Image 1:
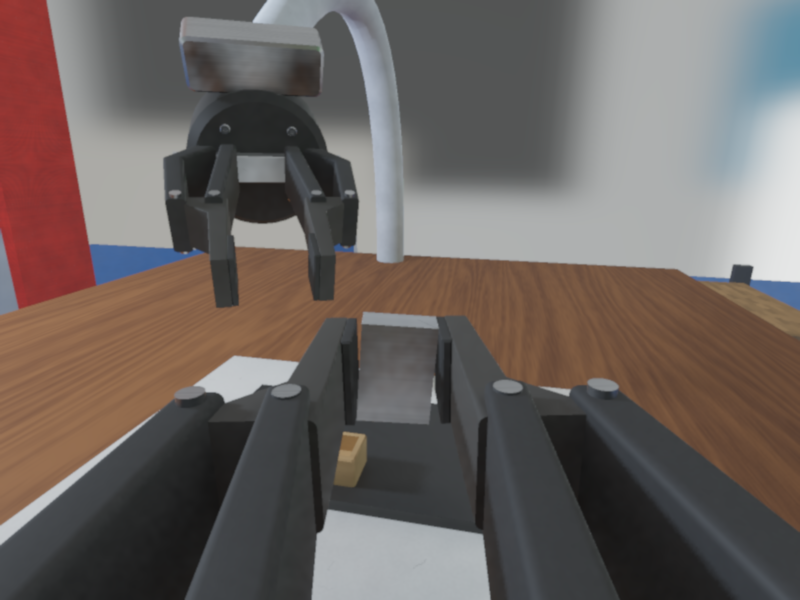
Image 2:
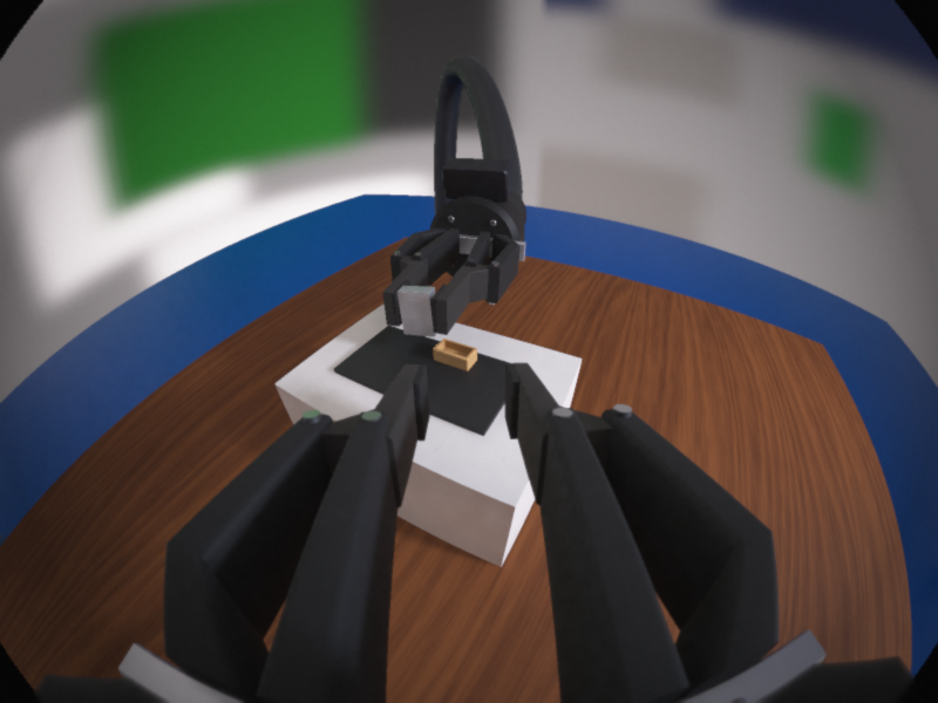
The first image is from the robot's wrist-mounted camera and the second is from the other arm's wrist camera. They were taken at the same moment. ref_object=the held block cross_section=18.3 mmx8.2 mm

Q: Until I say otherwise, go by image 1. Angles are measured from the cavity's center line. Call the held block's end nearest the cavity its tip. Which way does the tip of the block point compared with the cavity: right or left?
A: Left

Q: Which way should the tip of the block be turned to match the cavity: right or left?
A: Right

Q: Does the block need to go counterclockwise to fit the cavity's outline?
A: No

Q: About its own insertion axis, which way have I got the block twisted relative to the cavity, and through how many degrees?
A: Counterclockwise, through 12 degrees.

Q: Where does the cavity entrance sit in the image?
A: (319, 441)

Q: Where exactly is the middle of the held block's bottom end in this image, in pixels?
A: (392, 413)

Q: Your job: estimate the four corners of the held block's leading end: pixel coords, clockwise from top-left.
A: (358, 403), (426, 407), (428, 424), (356, 420)

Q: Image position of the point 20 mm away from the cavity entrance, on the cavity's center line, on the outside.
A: (317, 372)

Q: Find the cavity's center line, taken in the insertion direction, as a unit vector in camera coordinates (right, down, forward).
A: [-0.01, 0.96, 0.28]

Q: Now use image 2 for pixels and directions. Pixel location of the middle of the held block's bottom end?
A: (421, 331)

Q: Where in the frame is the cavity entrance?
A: (455, 348)

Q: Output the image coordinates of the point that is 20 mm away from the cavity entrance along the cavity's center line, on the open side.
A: (454, 317)

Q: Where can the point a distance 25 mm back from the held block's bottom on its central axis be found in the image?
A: (416, 291)

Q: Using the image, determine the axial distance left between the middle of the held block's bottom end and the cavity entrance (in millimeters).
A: 8.1 mm

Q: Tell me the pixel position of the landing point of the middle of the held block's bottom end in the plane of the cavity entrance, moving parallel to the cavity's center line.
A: (423, 343)

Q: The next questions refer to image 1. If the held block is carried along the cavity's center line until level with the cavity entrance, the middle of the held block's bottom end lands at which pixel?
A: (392, 441)

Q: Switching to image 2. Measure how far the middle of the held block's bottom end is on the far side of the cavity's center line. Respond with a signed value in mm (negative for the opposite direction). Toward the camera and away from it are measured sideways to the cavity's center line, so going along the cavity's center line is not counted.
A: 6.8
